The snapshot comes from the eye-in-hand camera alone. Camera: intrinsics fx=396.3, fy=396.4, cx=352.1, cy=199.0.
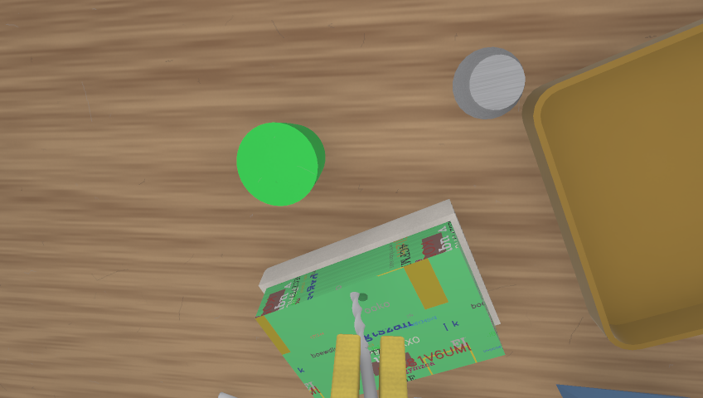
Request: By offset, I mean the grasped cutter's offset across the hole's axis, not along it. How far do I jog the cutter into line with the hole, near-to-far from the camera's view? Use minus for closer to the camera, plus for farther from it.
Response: +4.5 mm
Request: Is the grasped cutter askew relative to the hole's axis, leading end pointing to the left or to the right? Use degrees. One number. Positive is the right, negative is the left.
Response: -8
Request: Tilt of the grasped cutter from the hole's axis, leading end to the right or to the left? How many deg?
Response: Left, 8 degrees
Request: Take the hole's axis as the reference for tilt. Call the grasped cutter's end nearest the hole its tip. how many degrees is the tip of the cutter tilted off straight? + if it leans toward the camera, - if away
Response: -6°
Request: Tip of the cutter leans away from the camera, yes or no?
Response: Yes
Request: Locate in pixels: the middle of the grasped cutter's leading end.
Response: (354, 293)
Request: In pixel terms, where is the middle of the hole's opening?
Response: (362, 297)
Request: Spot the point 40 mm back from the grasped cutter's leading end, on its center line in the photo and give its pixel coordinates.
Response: (366, 370)
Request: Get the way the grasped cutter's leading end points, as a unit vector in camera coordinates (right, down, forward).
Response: [-0.09, -0.36, 0.93]
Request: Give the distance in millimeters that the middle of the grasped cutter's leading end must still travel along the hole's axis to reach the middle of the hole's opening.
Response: 3.5 mm
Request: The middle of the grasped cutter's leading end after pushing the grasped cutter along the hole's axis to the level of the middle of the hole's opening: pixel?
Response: (355, 288)
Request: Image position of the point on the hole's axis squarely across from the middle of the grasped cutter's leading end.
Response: (362, 303)
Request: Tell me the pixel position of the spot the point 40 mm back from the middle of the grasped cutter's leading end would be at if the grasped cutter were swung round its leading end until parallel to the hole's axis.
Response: (347, 379)
